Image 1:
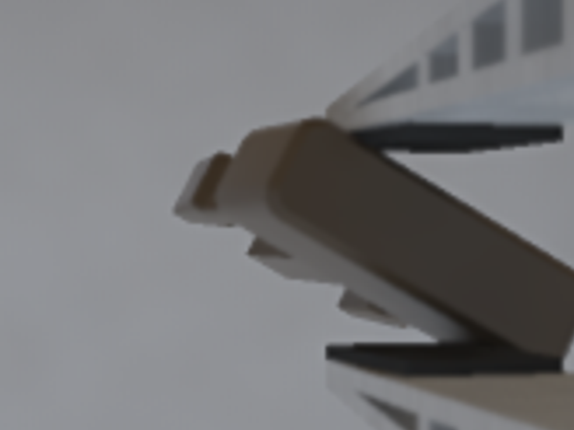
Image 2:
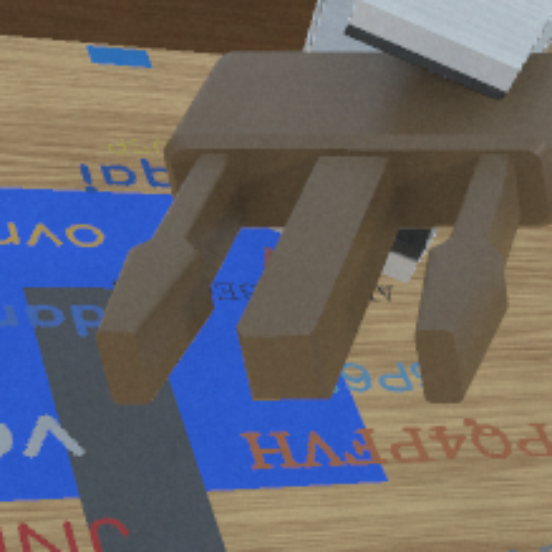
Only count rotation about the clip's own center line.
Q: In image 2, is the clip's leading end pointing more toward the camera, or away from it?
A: toward
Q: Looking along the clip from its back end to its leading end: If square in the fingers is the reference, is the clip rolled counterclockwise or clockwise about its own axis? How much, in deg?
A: clockwise, 29°
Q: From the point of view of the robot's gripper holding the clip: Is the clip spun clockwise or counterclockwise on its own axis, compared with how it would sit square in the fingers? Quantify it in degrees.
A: clockwise, 29°
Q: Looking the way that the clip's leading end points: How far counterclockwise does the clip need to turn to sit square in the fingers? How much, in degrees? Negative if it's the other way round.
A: 29
